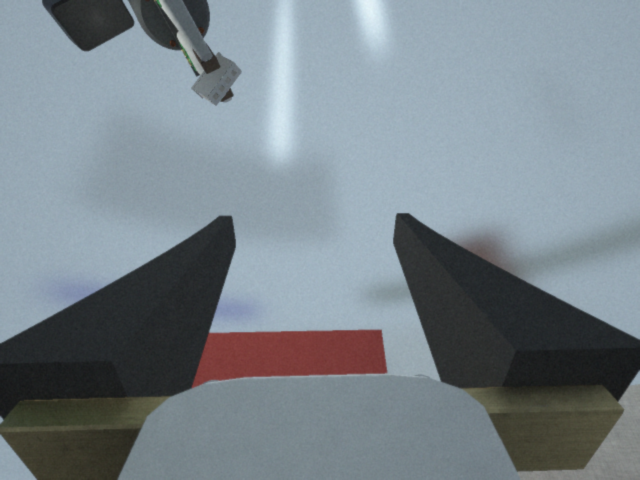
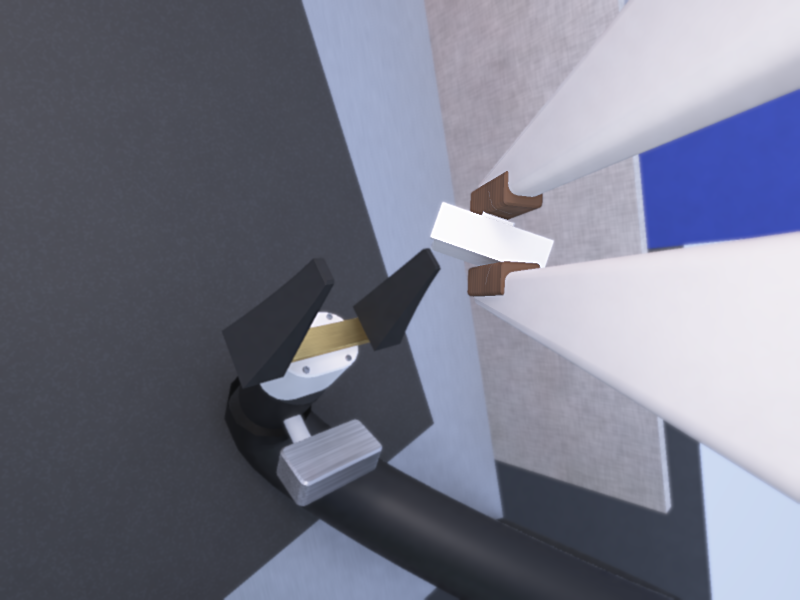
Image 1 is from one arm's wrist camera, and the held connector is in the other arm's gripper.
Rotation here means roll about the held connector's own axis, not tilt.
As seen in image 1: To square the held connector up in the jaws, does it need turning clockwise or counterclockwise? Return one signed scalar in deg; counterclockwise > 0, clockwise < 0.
-17
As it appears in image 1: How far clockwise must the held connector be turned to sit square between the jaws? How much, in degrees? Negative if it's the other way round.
+17
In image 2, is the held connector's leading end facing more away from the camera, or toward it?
away
